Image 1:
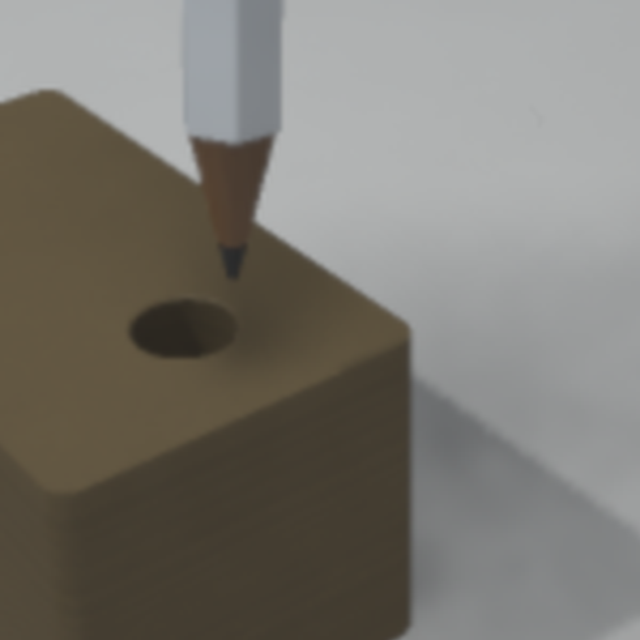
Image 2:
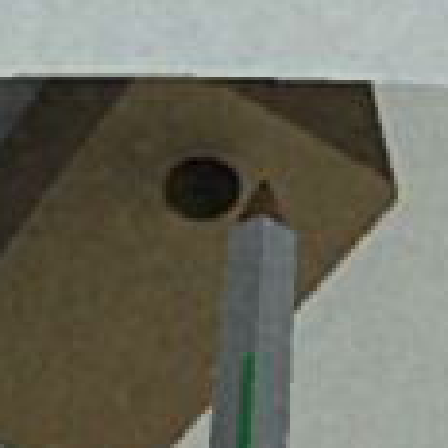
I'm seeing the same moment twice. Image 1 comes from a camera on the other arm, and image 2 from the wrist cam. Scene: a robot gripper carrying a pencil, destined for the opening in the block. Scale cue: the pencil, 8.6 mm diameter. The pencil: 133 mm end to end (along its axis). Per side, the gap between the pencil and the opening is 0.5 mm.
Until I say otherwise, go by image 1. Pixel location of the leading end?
[232, 277]

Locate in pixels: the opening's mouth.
[184, 326]

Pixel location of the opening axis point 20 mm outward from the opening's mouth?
[171, 126]

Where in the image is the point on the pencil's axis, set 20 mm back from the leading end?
[231, 46]

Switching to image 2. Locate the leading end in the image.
[263, 182]

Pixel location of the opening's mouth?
[201, 189]

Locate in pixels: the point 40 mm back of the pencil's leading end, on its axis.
[251, 392]

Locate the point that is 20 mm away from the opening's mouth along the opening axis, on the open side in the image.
[208, 280]

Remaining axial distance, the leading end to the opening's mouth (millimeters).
10.5 mm

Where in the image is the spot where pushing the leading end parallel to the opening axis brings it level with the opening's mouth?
[258, 137]

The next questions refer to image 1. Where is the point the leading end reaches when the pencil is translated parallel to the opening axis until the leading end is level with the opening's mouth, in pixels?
[238, 384]

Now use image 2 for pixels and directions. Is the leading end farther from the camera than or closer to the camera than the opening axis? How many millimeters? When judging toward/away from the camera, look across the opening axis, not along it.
closer, 7.0 mm

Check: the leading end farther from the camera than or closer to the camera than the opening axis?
closer

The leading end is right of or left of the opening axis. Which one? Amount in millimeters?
right, 7.5 mm

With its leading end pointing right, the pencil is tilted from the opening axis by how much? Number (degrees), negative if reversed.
+6

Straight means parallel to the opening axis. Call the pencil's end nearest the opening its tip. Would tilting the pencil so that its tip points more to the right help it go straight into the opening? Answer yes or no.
no

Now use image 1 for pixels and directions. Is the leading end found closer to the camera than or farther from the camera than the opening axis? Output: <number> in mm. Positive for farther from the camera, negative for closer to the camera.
-9.3

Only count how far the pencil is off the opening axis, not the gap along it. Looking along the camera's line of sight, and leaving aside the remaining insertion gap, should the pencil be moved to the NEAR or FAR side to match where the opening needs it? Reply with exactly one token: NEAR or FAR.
FAR
